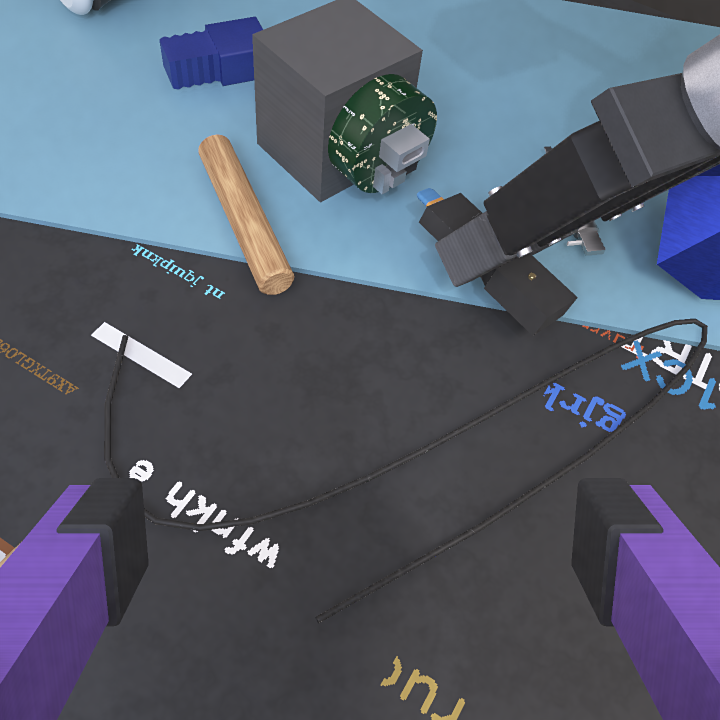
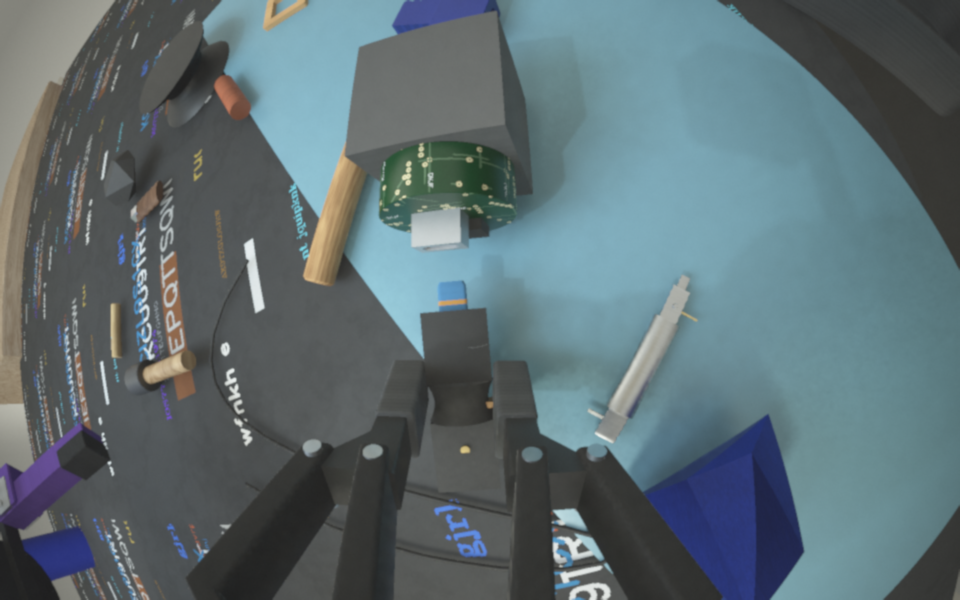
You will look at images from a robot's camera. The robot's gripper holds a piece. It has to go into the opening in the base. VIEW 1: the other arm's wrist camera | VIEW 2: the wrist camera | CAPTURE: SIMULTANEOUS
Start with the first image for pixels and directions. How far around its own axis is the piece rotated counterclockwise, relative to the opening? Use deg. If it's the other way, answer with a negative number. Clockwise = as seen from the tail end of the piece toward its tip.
-15
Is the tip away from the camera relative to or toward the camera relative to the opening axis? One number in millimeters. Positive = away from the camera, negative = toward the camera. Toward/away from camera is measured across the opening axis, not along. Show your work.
The first image: tip at (423, 191), opening at (413, 155)
The second image: tip at (451, 281), opening at (440, 247)
Let g be the gap along the axis, d the offset away from the first image's camera, and s the offset downward in the first image
s ≈ 7.8 mm
In the first image it looks 11.4 mm out along the axis: 0.87 g + 0.49 d - 0.01 s = 11.4
In the second image it looks 3.3 mm across the axis (right is positive): 0.87 d - 0.49 s = 3.3
Solving: g = 8.6 mm, d = 8.2 mm
Answer: +8.2
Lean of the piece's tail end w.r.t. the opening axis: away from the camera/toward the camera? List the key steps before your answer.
Tip at (423, 191)
50 mm back along its center line: (516, 279)
If it were straight, that would be at (518, 273)
The difference has a component of 4.3 px away from the camera
At about 0.88 px/mm, that's 4.3 / 0.88 = 4.9 mm
Its tail end leans asin(4.9 / 50) = 6° that way, so its tip points toward the camera
Answer: Away
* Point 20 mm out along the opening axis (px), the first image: (450, 186)
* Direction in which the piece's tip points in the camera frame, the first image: [-0.66, -0.70, 0.28]
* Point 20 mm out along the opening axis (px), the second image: (441, 315)
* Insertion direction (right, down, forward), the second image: [-0.03, -0.99, 0.10]
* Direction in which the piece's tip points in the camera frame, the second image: [-0.08, -1.00, 0.01]
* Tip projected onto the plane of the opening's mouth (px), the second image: (450, 255)
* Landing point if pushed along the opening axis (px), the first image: (408, 178)
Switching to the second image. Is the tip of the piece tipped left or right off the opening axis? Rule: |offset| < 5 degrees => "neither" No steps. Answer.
neither
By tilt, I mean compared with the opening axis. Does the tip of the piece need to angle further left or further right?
Further right
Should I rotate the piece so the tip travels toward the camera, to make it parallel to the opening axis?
No
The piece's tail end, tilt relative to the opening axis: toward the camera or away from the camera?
Away
